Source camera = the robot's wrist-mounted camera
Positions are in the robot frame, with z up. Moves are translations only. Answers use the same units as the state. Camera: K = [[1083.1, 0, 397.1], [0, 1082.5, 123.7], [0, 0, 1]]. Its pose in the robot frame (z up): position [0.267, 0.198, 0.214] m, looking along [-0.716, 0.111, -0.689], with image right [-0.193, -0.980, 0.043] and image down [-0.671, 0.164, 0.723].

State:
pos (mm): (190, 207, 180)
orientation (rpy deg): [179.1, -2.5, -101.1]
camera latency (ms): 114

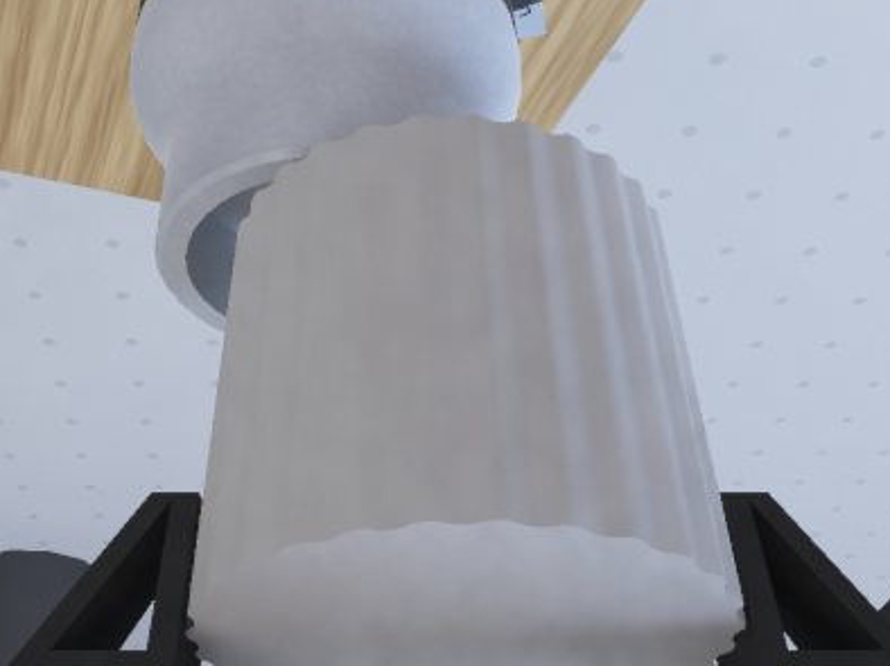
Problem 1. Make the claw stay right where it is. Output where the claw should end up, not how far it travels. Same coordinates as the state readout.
(190, 207, 180)

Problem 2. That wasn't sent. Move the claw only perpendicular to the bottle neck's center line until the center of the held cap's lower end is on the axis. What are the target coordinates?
(187, 219, 180)
